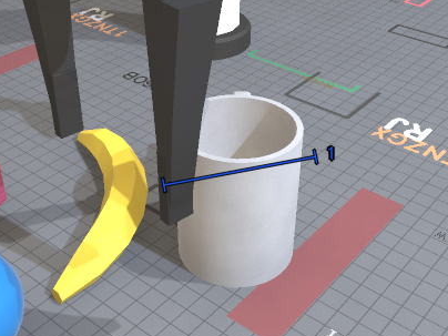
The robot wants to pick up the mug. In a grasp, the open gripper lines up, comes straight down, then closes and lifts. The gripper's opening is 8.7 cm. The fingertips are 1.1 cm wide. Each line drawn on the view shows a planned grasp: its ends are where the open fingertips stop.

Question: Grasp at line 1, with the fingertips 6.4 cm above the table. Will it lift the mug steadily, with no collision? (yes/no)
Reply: yes
